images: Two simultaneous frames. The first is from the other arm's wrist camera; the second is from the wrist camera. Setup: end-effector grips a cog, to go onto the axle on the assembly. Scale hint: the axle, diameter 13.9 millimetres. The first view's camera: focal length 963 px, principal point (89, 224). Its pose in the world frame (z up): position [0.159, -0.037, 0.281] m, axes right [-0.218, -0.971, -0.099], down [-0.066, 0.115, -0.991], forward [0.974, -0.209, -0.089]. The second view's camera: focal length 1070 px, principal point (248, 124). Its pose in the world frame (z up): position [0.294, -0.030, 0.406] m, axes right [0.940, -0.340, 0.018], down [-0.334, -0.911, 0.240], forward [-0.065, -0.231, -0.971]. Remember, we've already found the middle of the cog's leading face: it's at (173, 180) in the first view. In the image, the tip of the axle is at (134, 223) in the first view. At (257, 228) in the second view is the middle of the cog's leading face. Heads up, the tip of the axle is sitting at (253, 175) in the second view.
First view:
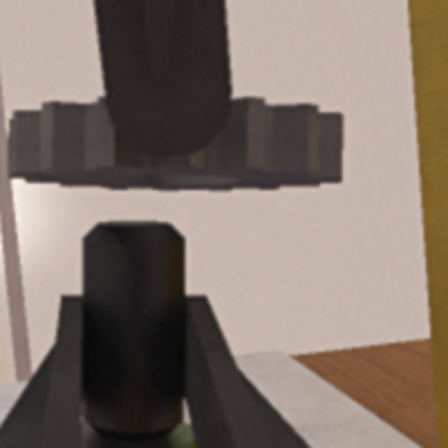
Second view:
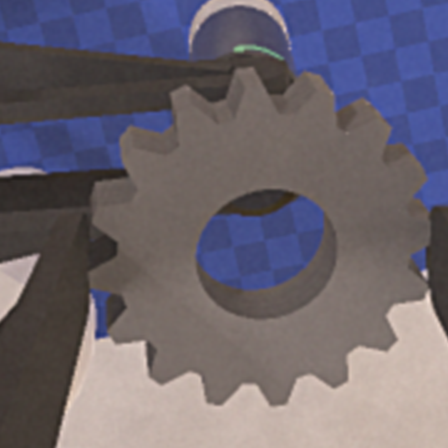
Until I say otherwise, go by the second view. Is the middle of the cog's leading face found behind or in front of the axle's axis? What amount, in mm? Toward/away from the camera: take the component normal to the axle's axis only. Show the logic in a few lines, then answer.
The second view: leading end at (257, 228), axle at (253, 175)
The first view: leading end at (173, 180), axle at (134, 223)
Let g be the gap along the axis, d the offset away from the second view's camera, and s the offset to the right in the second view
s ≈ -0.4 mm
In the second view it looks 6.9 mm out along the axis: 0.38 g + 0.93 d = 6.9
In the first view it looks 5.6 mm out along the axis: 1.0 g + 0.08 s = 5.6
Solving: g = 5.6 mm, d = 5.1 mm
Answer: Behind, 5.1 mm
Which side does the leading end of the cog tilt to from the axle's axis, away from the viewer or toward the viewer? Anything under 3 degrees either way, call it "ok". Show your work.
If it were straight, the cog would be seen about 25° from end-on
It's seen about 27° from end-on
Its tail end leans 27 - 25 = 2° away from the viewer, so its leading end points toward the viewer
Answer: ok
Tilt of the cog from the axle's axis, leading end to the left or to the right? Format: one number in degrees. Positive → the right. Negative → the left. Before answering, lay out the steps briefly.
Leading end at (257, 228)
10 mm back along its center line: (270, 263)
If it were straight, that would be at (261, 263)
The difference has a component of 9.2 px to the right
At about 8.28 px/mm, that's 9.2 / 8.28 = 1.1 mm
Its tail end leans asin(1.1 / 10) = 6° that way, so its leading end points to the left
Answer: -6
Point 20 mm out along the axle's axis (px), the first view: (134, 71)
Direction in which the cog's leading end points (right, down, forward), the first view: [-0.02, 1.00, -0.03]
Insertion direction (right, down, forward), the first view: [0.00, 1.00, 0.08]
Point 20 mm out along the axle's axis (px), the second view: (261, 240)
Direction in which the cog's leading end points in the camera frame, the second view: [-0.15, -0.33, 0.93]
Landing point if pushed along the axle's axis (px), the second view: (255, 210)
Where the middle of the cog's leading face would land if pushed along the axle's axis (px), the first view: (172, 223)
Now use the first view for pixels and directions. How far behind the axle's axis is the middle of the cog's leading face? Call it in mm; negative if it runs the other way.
-0.1
